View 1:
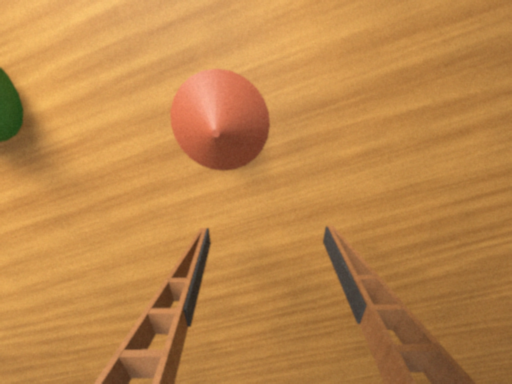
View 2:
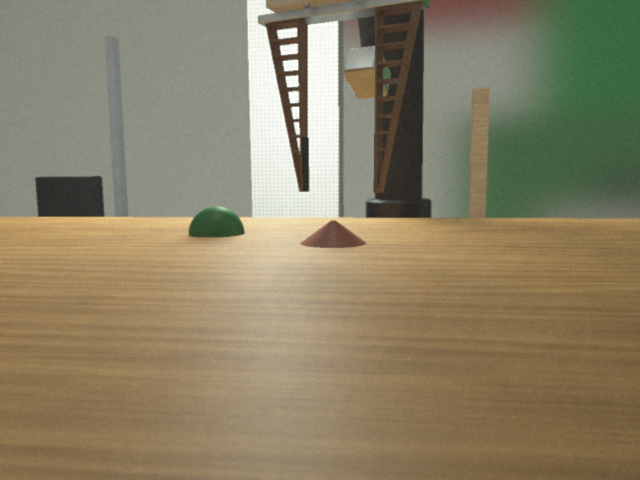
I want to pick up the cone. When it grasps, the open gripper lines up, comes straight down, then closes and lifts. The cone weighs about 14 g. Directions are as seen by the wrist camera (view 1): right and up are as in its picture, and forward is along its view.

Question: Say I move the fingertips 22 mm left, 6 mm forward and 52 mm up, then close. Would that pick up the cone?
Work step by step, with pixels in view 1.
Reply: Open fingertips: (169, 128) and (277, 127)
Their height above the table: 13 mm
Way in: clear.
The fingers overlap it by 6 mm from their tips.
They meet a corner or a slope.
That's too steep for friction to hold.
Answer: No

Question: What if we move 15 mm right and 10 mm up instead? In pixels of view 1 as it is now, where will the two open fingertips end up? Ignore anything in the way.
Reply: (242, 215) and (356, 213)

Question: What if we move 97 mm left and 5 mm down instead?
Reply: (5, 247) and (120, 245)

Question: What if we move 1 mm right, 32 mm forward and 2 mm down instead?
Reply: (222, 228) and (310, 227)

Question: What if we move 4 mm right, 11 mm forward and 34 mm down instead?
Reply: (221, 297) and (324, 295)

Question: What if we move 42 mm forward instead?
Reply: (223, 223) and (304, 222)

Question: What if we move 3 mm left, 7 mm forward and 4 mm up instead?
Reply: (206, 224) and (313, 222)

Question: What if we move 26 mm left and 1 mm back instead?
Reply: (152, 236) and (268, 234)

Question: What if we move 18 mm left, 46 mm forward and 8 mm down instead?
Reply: (197, 234) and (276, 233)
